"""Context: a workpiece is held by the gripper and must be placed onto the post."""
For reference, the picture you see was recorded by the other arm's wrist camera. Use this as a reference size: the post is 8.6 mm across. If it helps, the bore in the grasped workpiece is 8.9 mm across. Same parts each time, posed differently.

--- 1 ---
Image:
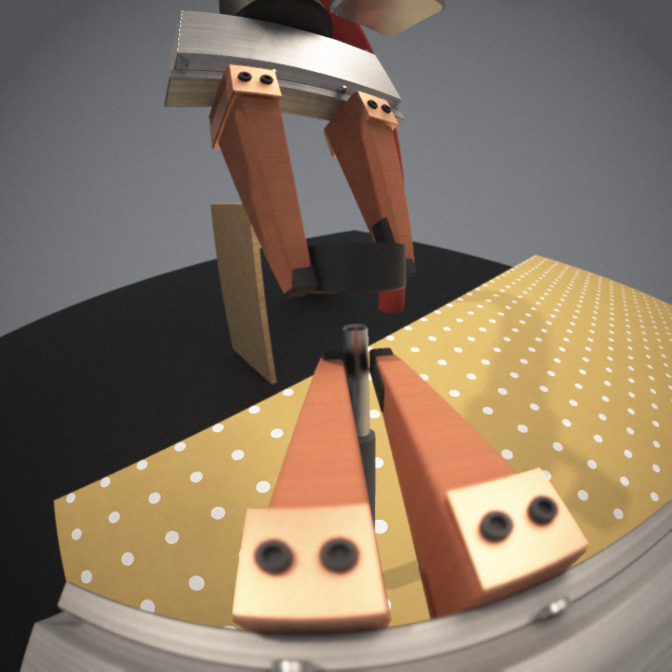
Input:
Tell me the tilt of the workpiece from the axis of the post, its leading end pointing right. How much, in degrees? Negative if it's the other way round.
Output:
-1
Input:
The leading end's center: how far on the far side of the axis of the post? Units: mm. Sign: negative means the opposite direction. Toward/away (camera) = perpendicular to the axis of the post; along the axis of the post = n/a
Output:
+1.6
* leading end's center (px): (353, 287)
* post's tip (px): (354, 325)

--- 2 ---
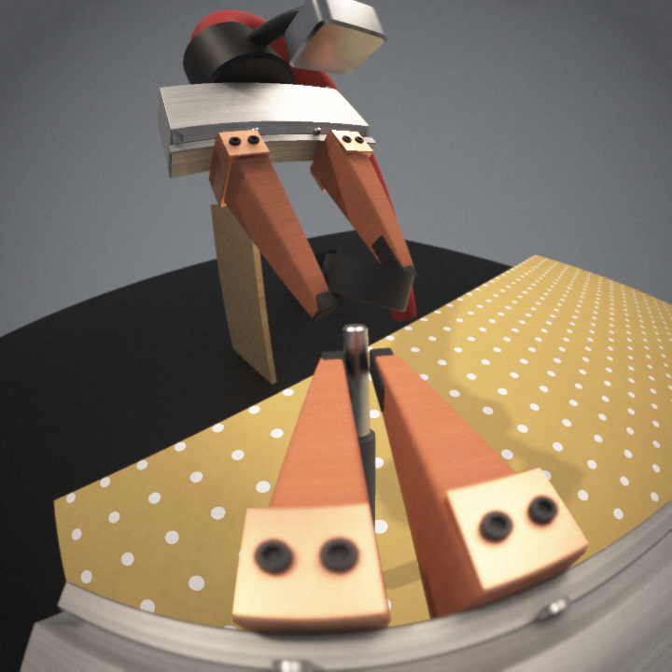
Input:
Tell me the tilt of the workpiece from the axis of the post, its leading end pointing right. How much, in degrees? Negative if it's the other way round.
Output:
-16
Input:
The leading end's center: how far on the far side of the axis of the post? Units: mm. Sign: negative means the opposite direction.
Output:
+17.8
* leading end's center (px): (361, 300)
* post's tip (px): (354, 325)

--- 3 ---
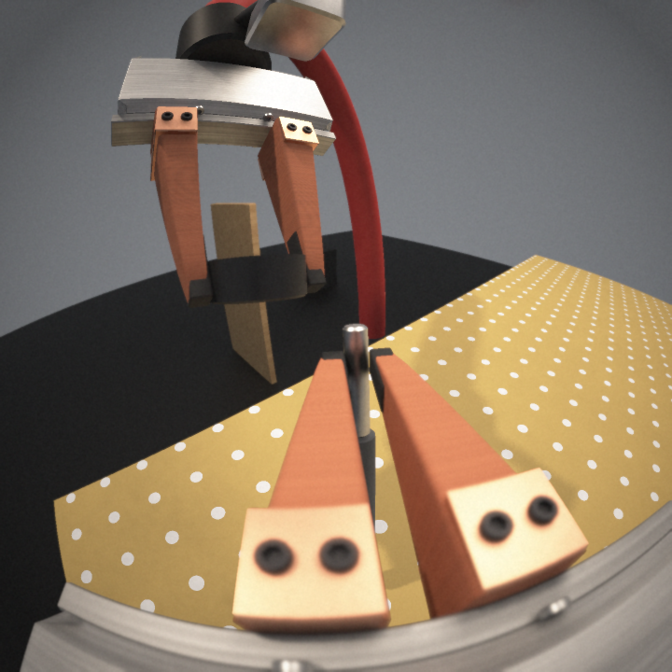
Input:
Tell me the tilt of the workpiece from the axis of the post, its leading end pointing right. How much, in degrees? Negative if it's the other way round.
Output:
-1
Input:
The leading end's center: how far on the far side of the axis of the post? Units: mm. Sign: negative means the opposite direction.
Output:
+8.9
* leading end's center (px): (258, 298)
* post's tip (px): (354, 325)

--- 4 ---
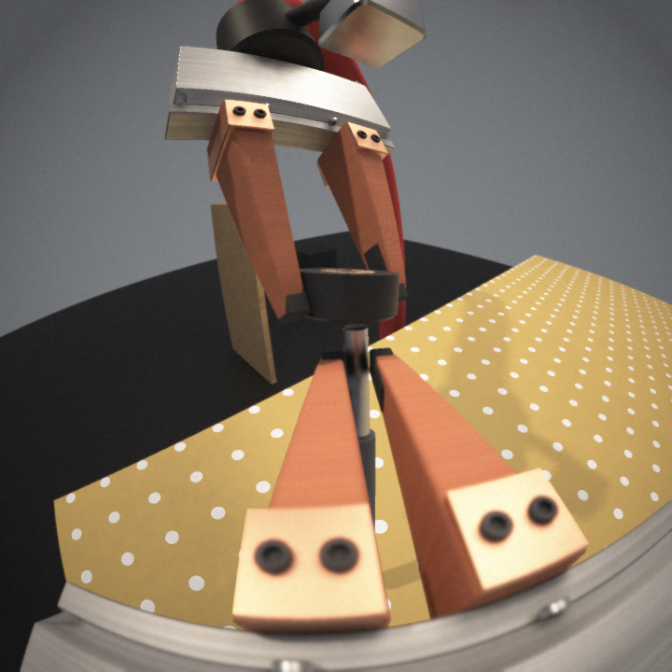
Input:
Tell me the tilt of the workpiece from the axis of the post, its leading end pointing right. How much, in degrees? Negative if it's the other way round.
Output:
-5
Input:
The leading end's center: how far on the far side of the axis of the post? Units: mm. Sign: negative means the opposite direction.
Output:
+3.9
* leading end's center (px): (346, 312)
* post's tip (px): (354, 325)

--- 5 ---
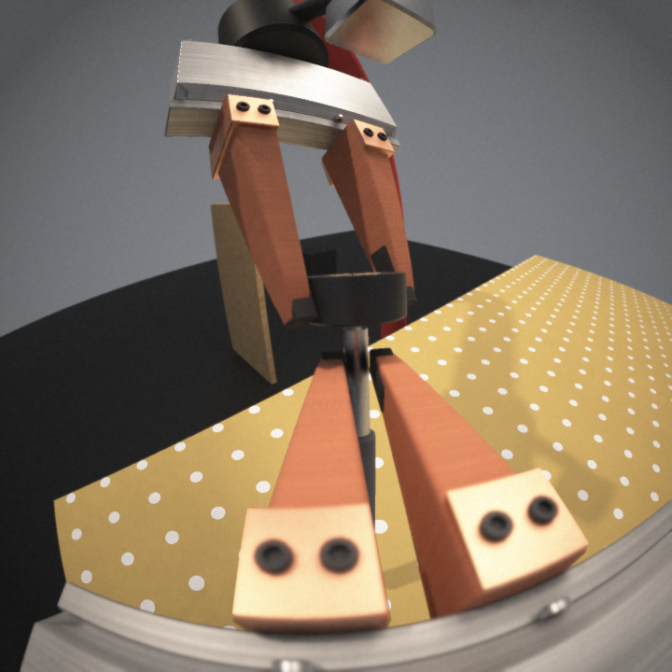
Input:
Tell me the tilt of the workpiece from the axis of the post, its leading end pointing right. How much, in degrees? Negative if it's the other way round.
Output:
0
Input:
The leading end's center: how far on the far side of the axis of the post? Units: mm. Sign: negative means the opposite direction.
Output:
0.0
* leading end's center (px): (354, 316)
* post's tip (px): (354, 325)

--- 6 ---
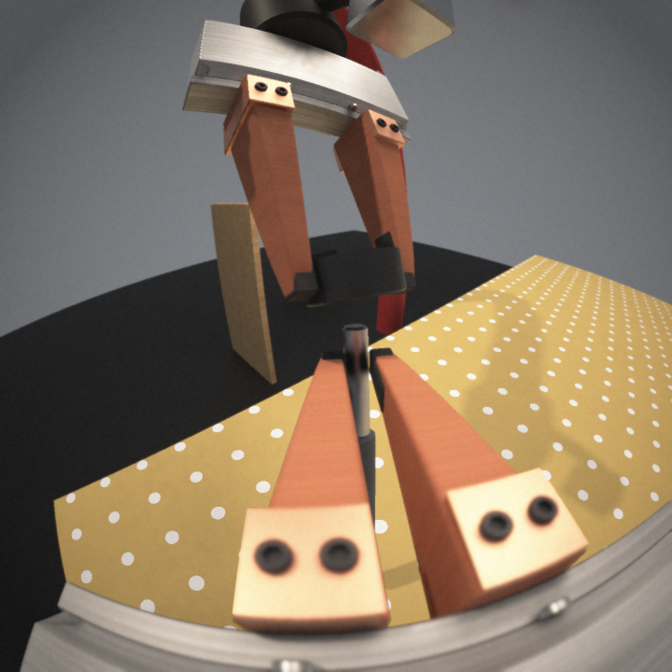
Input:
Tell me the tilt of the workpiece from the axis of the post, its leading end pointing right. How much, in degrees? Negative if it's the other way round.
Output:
+8
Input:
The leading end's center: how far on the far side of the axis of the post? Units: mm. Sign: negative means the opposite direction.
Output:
+4.0
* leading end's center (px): (356, 297)
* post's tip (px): (354, 325)

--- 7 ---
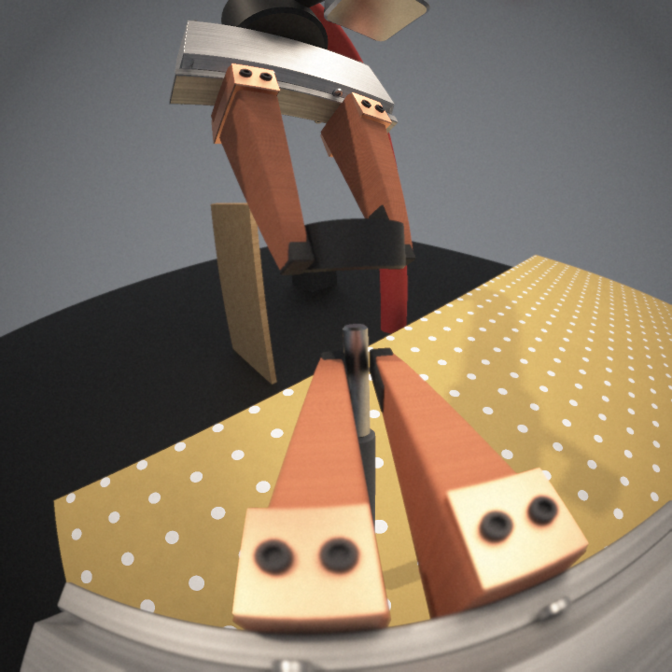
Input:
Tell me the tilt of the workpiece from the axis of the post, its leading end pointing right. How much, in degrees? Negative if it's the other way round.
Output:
0
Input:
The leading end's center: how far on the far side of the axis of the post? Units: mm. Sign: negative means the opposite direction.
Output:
0.0
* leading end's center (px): (352, 269)
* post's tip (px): (354, 325)

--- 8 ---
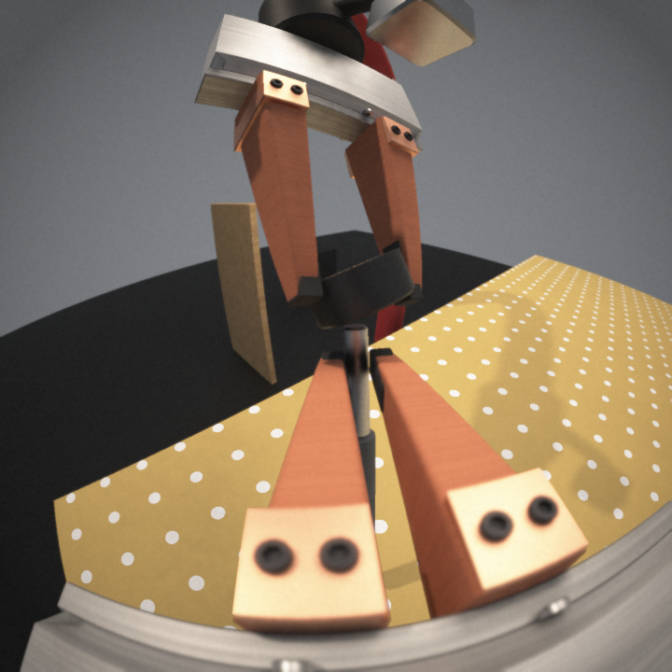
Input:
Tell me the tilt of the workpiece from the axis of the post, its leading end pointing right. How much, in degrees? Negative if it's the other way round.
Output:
+21
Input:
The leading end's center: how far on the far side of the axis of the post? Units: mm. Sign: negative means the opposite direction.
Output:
+1.0
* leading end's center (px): (366, 307)
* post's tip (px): (354, 325)
